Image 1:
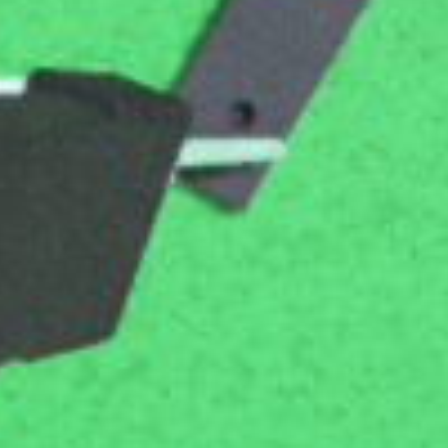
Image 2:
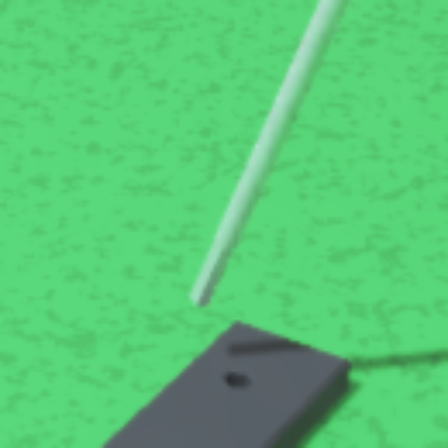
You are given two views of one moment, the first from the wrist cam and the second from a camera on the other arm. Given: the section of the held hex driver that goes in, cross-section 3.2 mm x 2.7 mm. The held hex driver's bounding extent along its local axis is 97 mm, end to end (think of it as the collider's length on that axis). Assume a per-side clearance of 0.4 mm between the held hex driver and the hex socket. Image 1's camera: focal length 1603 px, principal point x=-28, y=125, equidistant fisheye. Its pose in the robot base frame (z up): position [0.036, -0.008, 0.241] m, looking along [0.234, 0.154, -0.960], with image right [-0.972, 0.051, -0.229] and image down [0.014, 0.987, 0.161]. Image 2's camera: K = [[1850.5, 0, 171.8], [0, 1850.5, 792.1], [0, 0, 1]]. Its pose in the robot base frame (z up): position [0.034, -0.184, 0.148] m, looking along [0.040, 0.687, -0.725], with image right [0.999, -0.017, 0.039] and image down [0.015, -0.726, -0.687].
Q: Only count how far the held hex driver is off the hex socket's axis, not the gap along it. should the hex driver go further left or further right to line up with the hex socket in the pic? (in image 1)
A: further left
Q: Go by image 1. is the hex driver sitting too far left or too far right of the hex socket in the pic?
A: too far right
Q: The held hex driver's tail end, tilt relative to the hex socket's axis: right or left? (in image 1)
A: Left
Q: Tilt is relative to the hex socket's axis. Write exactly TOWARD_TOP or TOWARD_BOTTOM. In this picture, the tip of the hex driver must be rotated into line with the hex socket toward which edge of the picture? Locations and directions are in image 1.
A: TOWARD_TOP
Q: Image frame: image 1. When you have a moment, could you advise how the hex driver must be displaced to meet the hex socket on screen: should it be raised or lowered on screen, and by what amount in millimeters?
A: Raised, 3 mm
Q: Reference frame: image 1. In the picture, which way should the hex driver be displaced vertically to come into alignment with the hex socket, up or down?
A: Up
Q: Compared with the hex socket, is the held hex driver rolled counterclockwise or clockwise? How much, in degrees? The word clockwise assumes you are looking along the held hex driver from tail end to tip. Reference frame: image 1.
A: Can't tell exactly from this view: somewhere between 12° clockwise and 37° counterclockwise. A closer look or another angle would help.
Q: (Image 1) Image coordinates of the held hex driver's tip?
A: x=276, y=149
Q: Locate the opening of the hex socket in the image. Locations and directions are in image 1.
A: x=241, y=115
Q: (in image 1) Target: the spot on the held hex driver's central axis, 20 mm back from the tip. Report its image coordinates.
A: x=226, y=151
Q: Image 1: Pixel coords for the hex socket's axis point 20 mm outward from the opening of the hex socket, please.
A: x=231, y=138
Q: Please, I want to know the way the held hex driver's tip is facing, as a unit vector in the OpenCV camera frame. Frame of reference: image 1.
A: [0.50, 0.00, 0.87]
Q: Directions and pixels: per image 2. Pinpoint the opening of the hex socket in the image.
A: x=238, y=378
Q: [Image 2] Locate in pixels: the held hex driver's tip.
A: x=199, y=299
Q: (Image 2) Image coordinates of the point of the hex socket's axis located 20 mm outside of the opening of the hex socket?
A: x=248, y=244
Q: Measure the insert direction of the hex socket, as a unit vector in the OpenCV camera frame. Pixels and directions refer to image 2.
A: [-0.04, 0.69, 0.73]
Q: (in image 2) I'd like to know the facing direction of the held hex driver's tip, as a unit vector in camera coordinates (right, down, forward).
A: [-0.32, 0.53, 0.78]
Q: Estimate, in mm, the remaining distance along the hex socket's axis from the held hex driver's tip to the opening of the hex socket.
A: 10 mm
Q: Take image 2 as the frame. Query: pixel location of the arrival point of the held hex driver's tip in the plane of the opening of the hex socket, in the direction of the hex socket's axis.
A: x=196, y=362
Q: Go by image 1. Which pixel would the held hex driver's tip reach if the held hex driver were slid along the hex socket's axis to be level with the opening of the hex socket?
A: x=279, y=137
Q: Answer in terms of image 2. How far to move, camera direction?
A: 3 mm toward the camera.
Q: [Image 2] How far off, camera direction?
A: 3 mm too far from the camera.
